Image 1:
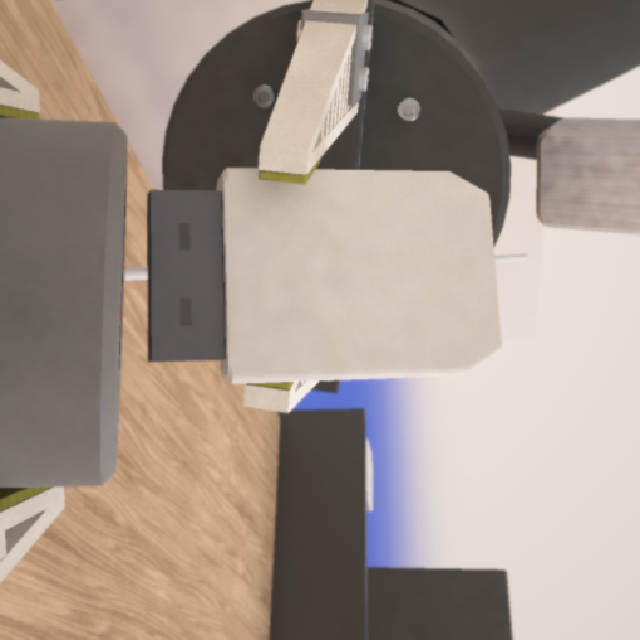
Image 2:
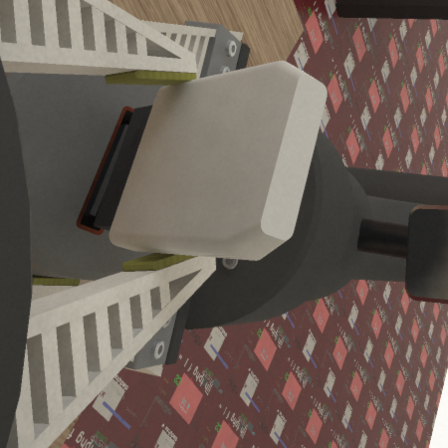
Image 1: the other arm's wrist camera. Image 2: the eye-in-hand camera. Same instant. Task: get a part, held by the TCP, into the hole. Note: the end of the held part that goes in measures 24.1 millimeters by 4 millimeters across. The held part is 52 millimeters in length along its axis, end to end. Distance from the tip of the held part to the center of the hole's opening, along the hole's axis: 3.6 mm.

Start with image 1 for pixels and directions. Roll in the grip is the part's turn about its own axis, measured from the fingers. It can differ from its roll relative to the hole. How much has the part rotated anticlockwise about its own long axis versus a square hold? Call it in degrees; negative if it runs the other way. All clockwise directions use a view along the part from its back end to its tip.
-25.8
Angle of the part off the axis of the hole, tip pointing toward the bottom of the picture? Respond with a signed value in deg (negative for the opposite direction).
1.6
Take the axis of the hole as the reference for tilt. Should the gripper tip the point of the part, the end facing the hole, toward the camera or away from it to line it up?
Away from it
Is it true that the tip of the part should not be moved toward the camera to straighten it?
Yes
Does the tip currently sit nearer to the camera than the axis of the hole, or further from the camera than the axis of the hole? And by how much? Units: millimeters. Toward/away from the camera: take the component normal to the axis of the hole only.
0.0 mm
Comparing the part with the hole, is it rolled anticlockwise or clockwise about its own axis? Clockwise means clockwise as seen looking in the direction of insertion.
Anticlockwise
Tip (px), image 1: (148,275)
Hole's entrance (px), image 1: (122,276)
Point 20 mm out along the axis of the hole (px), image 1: (261,278)
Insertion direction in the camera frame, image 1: [-0.99, -0.03, -0.14]
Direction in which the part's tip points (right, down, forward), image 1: [-0.98, -0.01, -0.21]
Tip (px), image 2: (123,168)
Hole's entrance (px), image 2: (113,168)
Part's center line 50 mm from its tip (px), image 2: (286,155)
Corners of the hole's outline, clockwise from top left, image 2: (126,109), (143,118), (99,231), (79,223)
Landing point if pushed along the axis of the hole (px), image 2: (113,169)
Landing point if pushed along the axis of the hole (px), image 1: (122,275)
